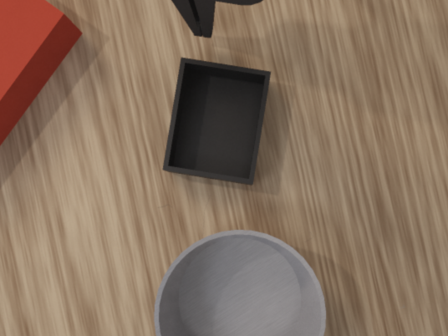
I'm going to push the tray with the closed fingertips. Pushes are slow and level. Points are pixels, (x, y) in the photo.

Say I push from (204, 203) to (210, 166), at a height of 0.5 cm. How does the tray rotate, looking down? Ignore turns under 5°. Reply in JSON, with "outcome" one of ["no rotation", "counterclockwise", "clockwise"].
{"outcome": "no rotation"}
